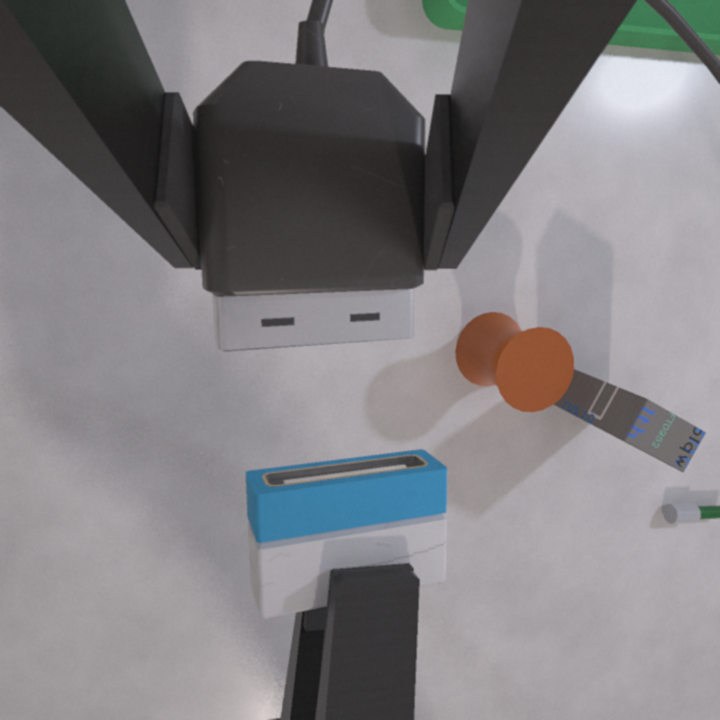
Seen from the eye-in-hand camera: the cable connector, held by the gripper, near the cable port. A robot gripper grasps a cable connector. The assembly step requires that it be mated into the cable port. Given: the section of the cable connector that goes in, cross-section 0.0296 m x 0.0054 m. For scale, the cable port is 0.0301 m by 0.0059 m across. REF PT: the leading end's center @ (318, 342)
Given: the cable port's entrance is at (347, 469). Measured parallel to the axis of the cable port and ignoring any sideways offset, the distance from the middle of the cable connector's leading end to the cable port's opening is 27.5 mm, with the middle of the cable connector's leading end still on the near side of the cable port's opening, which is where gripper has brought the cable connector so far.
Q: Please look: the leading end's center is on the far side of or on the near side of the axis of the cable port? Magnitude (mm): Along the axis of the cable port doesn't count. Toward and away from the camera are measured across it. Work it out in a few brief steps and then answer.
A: Leading end at (318, 342), cable port at (347, 469)
Gap along the axis ≈ 27.5 mm
Pushed straight in, it lands at (321, 515)
Its miss has a component of 44.8 px to the near side
Scale that way ≈ 2.28 px/mm
Offset = 44.8 / 2.28 = 19.6 mm
Final answer: near side, 19.6 mm

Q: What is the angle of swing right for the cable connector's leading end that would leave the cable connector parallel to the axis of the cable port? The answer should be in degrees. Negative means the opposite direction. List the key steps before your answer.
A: Leading end at (318, 342)
30 mm back along its center line: (313, 130)
If it were straight, that would be at (313, 130)
The difference has a component of 0.0 px right
At about 7.17 px/mm, that's 0.0 / 7.17 = 0.0 mm
Its tail end leans asin(0.0 / 30) = 0° that way
Final answer: 0

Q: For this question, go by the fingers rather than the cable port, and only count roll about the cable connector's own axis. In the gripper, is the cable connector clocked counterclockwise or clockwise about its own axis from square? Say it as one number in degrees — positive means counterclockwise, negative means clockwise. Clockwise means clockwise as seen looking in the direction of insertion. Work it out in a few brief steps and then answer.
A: Across its leading end, its midline runs from (216, 349) to (409, 336)
Square in the fingers, that would run from (218, 343) to (417, 341)
So it's rolled about 20° counterclockwise
Final answer: +20

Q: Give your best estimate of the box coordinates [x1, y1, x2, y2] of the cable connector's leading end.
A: [214, 333, 416, 352]

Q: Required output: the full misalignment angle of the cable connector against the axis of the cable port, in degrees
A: 0 degrees
